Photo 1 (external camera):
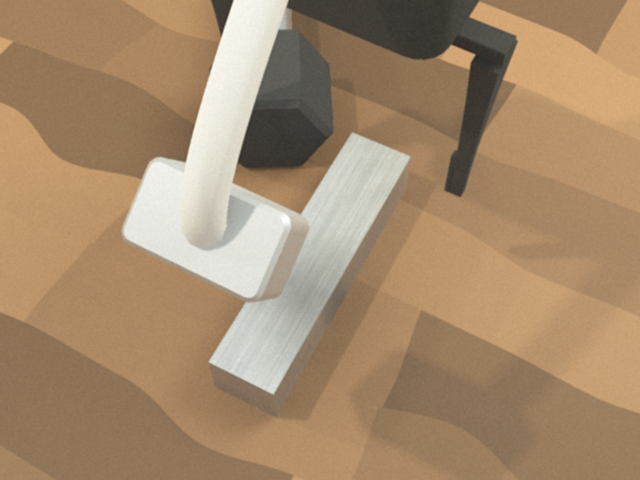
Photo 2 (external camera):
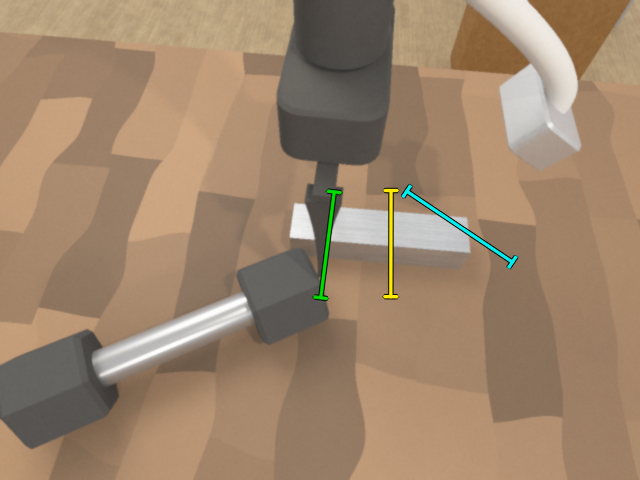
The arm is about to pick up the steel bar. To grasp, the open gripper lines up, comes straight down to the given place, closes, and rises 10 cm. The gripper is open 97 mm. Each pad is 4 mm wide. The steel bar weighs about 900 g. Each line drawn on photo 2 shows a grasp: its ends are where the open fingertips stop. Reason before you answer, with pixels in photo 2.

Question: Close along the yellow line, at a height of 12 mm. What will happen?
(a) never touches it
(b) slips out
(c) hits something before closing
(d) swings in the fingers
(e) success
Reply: Open fingertips: (390, 296) and (391, 190)
Way in: clear.
The fingers overlap it by 16 mm from their tips.
Width at the pads: 30 mm
Once gripped, the pads press on it head-on.
Weight: about 900 g
Center of mass: (377, 236), 11 mm horizontally from the middle of where it's gripped
The pads can hold that.
Answer: e
